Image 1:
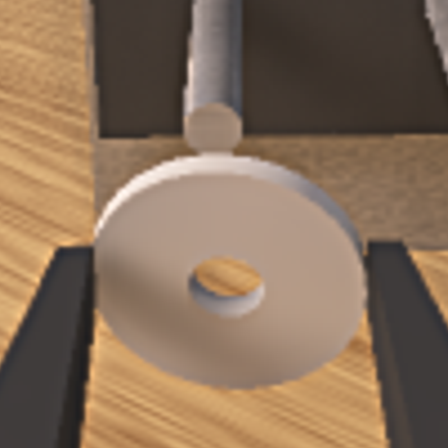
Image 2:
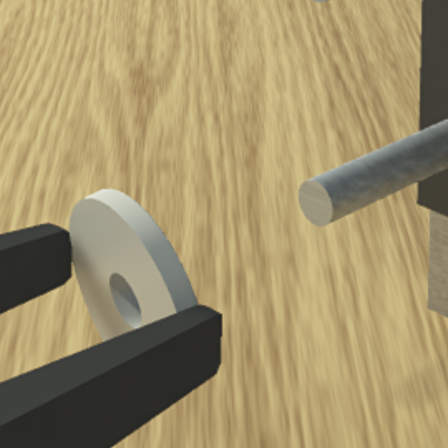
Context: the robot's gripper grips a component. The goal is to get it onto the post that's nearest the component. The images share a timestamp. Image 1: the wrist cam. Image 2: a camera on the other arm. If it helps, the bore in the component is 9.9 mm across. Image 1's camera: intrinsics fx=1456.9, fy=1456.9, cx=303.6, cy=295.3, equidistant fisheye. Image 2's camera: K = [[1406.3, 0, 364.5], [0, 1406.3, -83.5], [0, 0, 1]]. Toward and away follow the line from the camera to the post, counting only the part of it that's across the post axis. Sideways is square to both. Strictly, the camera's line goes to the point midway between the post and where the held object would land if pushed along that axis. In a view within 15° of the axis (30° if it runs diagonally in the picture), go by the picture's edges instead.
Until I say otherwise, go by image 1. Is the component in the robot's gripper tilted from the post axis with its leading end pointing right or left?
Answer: right
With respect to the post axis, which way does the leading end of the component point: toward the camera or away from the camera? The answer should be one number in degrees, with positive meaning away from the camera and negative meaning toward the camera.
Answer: -9
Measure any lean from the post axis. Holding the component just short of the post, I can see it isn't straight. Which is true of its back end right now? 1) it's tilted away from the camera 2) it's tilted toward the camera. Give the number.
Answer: 1
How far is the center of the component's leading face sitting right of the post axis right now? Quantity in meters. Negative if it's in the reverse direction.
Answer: 0.0028
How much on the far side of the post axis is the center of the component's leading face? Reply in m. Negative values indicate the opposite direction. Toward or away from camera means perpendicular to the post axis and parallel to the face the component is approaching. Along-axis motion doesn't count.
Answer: -0.0002
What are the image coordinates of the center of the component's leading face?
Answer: [229, 267]
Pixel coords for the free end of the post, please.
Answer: [213, 129]
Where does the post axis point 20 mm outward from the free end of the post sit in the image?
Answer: [211, 188]
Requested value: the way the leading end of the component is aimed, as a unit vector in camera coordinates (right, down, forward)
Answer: [0.08, -0.64, 0.76]
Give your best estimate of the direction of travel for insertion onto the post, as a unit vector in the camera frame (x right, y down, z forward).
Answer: [-0.04, -0.53, 0.85]
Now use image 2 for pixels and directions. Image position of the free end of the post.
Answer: [315, 203]
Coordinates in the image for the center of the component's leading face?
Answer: [146, 289]
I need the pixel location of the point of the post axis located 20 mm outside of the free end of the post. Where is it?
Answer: [236, 238]
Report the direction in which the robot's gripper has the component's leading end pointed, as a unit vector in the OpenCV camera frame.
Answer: [0.76, -0.29, 0.58]
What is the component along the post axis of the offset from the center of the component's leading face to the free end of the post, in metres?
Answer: 0.0429 m
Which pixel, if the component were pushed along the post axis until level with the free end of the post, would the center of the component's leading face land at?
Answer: [325, 207]
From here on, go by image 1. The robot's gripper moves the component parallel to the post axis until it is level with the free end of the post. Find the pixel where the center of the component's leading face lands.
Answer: [231, 128]
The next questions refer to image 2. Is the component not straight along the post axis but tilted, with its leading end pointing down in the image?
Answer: no
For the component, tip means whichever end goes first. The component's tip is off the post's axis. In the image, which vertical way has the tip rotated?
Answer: Up
